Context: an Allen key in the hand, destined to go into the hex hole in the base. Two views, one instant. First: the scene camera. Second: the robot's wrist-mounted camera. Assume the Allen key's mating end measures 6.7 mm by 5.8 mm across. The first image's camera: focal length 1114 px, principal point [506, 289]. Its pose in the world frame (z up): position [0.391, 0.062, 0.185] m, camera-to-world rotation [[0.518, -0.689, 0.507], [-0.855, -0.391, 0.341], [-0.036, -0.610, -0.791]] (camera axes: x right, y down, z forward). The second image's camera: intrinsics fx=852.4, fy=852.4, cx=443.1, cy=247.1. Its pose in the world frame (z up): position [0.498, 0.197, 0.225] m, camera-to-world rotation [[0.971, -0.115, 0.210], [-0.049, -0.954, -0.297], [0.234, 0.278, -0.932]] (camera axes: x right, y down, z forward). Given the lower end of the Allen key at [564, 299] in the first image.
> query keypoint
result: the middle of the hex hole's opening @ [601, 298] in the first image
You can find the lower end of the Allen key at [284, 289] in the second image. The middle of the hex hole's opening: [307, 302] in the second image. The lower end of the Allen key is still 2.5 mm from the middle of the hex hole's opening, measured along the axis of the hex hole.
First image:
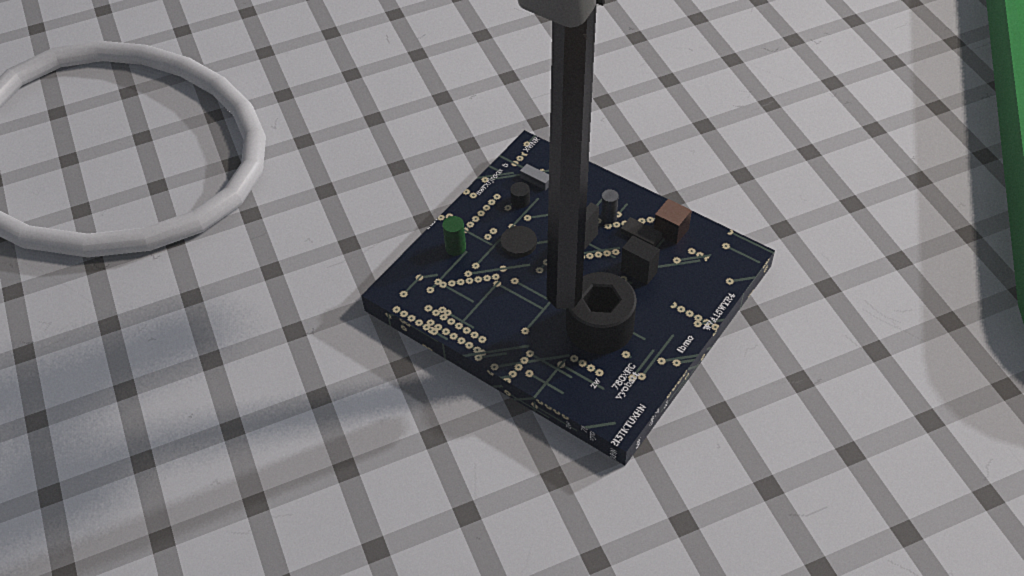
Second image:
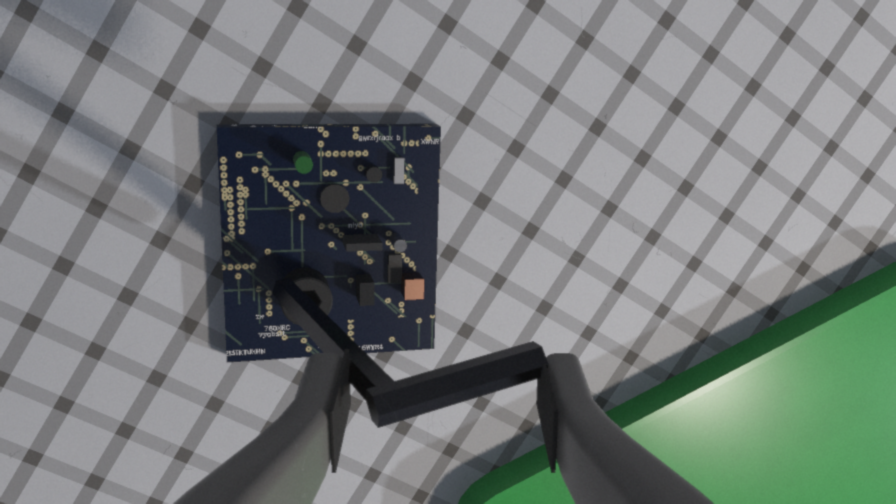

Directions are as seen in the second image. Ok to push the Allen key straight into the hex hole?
Not yet. Tilt the Allen key's rear end 10° left and 3° to the far side, pivoting on its tip. Roll it 8° clockwise, as seen from its rear end. Shift the Allen key 4.9 mm right and 5.7 mm to the far side. Then push it straight in.
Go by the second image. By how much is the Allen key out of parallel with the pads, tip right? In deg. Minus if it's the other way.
-23
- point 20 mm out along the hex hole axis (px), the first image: [604, 230]
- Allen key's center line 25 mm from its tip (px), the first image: [567, 193]
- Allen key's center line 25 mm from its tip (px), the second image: [308, 315]
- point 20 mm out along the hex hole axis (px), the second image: [314, 330]
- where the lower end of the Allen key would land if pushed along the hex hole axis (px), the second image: [283, 286]
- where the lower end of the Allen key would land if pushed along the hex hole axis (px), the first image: [564, 307]
